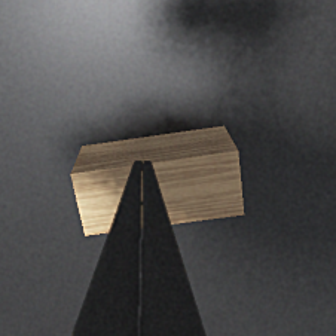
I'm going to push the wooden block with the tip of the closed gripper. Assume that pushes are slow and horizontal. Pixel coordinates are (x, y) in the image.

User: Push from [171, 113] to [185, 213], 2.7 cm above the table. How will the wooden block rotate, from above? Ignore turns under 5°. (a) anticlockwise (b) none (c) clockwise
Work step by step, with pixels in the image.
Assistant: In the image, it goes mostly down.
The center of mass is at [157, 178]. Projected to the push's height, it's at [158, 189].
The push's line passes right of the center of mass.
Pushing down, right of the center of mass, turns it clockwise.
Answer: c
